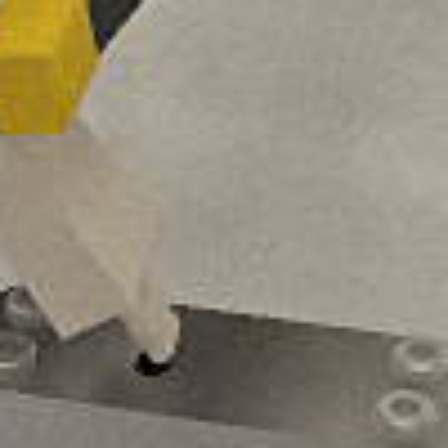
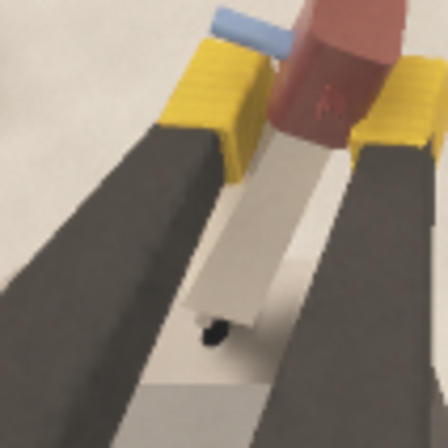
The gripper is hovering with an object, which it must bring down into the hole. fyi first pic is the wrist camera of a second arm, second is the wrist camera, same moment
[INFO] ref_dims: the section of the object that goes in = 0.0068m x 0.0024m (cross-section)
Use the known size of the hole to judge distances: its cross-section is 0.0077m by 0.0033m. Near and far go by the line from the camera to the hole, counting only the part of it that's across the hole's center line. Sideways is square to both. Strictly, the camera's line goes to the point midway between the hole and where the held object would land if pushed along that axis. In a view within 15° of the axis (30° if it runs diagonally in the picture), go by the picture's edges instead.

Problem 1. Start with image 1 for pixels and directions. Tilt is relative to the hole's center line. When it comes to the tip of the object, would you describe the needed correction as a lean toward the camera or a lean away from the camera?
Away
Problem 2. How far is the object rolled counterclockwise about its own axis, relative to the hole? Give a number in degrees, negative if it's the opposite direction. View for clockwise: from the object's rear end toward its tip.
+5.8
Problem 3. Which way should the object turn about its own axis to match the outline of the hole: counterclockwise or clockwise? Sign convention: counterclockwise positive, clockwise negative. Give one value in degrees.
-5.8
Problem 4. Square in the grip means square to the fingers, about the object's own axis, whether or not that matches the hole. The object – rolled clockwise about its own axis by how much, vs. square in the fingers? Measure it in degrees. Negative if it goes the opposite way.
-7.2
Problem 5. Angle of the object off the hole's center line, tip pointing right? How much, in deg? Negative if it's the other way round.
+33.9
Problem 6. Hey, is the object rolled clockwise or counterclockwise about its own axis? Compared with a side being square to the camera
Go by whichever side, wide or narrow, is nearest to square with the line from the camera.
Clockwise
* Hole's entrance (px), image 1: (157, 353)
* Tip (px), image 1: (168, 343)
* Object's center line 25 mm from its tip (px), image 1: (17, 153)
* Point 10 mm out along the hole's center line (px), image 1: (156, 269)
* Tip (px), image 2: (206, 305)
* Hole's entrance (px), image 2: (219, 320)
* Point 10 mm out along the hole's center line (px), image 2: (193, 269)
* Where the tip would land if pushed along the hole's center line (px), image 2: (211, 315)
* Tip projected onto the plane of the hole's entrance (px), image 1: (168, 359)
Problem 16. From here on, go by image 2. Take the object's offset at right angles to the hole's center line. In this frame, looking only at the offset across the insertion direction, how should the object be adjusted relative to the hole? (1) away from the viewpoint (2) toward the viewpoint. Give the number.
2
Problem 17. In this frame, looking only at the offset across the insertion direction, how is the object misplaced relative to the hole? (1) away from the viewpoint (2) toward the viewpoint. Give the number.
1
